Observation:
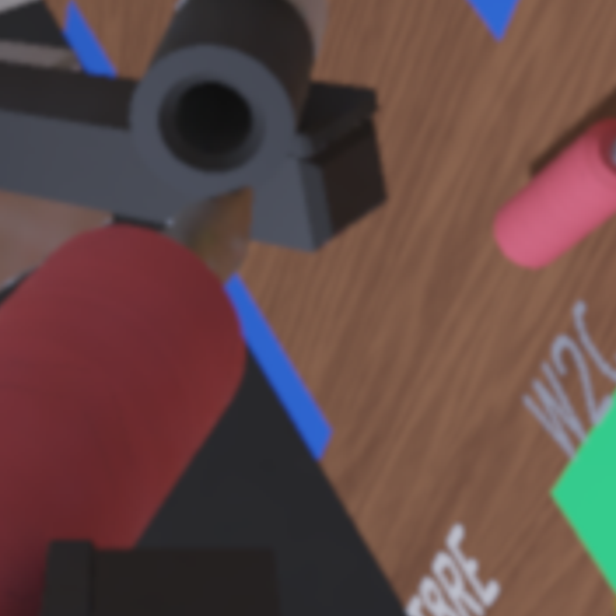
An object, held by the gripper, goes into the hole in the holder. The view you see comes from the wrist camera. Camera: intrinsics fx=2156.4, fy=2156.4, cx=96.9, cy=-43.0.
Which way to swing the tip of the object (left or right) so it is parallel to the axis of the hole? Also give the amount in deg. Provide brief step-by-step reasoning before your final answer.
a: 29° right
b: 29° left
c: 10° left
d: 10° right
Tip at (248, 191)
30 mm back along its center line: (86, 393)
If it were straight, that would be at (177, 410)
The difference has a component of 92.0 px left
At about 17.59 px/mm, that's 92.0 / 17.59 = 5.2 mm
Its tail end leans asin(5.2 / 30) = 10° that way, so its tip points right
Answer: c

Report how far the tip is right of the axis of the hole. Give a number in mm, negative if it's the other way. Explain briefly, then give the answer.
Tip at (248, 191), hole at (211, 123)
Gap along the axis ≈ 11.0 mm
Pushed straight in, it lands at (267, 129)
Its miss has a component of 55.3 px right
Scale that way ≈ 13.46 px/mm
Offset = 55.3 / 13.46 = 4.1 mm
Answer: 4.1

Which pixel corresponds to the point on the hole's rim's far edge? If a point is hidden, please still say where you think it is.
(199, 157)

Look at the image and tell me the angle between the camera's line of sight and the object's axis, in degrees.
30°

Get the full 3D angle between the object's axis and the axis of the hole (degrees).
10°
